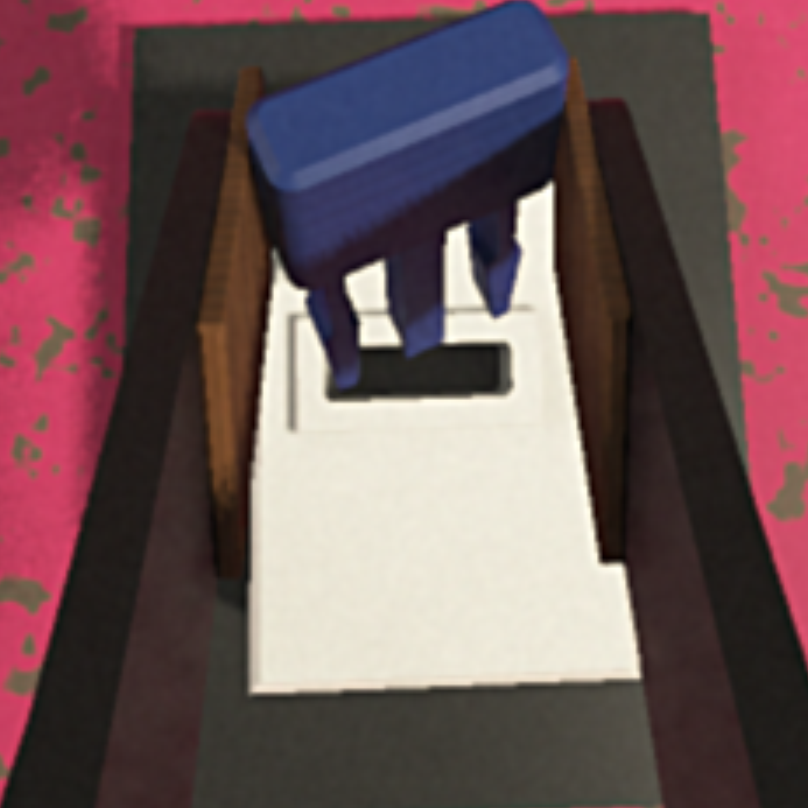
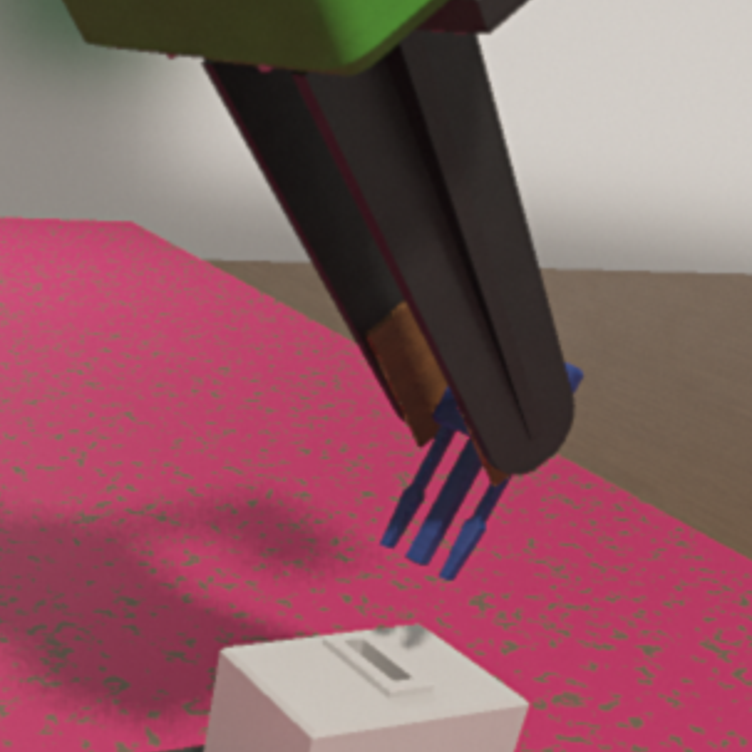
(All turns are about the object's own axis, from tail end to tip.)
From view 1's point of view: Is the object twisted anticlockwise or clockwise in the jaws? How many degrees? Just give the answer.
23 degrees anticlockwise
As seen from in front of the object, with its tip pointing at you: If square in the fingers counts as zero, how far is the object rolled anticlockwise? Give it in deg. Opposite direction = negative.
-23
